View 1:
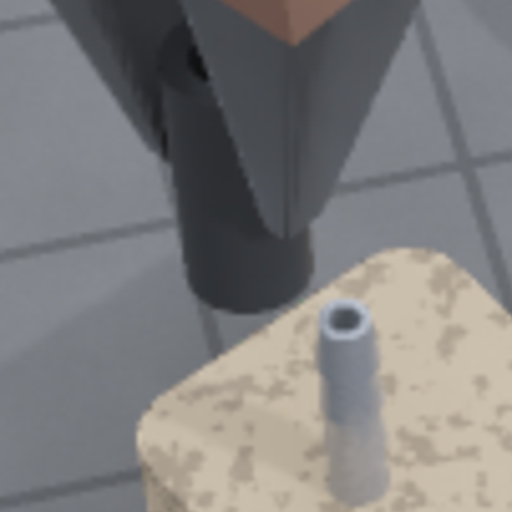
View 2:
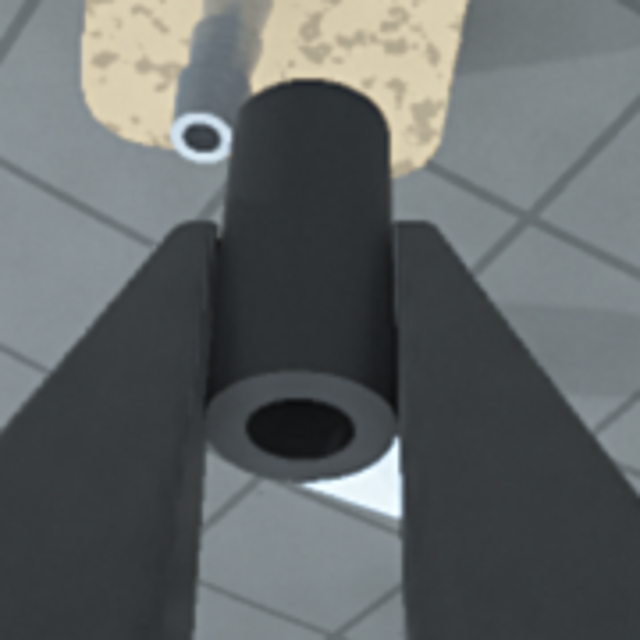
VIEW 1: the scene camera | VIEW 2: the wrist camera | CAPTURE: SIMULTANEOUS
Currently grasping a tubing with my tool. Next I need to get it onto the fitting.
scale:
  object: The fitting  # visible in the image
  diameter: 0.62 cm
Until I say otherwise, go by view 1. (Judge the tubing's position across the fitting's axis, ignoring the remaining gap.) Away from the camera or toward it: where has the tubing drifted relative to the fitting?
Away from it
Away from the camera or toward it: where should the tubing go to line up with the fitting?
Toward it
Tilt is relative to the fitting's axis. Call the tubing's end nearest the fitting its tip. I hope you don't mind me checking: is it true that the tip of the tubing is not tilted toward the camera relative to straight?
No
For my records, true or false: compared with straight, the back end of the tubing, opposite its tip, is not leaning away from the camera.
False
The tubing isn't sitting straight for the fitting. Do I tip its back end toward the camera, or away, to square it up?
Toward
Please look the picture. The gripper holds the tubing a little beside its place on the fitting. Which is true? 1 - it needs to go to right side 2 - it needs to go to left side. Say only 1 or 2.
1
